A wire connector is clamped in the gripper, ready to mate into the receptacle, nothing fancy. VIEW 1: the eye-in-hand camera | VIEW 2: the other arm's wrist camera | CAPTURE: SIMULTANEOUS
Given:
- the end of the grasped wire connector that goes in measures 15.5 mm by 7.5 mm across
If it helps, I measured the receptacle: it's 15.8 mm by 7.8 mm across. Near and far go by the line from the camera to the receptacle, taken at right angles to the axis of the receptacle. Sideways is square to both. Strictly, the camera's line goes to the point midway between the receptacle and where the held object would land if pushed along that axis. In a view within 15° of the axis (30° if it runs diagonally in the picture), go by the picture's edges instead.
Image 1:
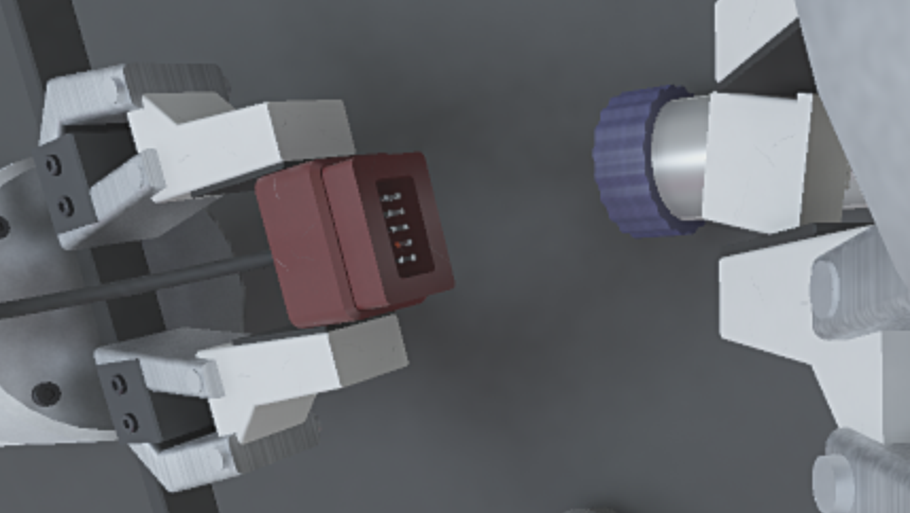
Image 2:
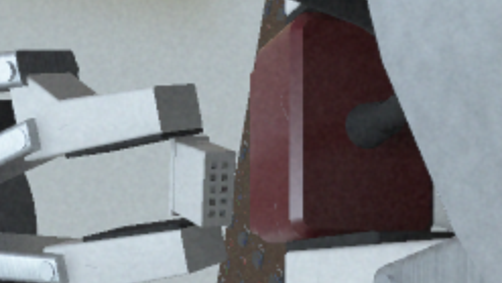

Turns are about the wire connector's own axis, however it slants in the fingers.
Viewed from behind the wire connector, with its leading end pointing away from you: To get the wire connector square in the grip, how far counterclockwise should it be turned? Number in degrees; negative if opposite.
-8
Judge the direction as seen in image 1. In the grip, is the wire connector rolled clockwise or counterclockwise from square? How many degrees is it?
counterclockwise, 8°
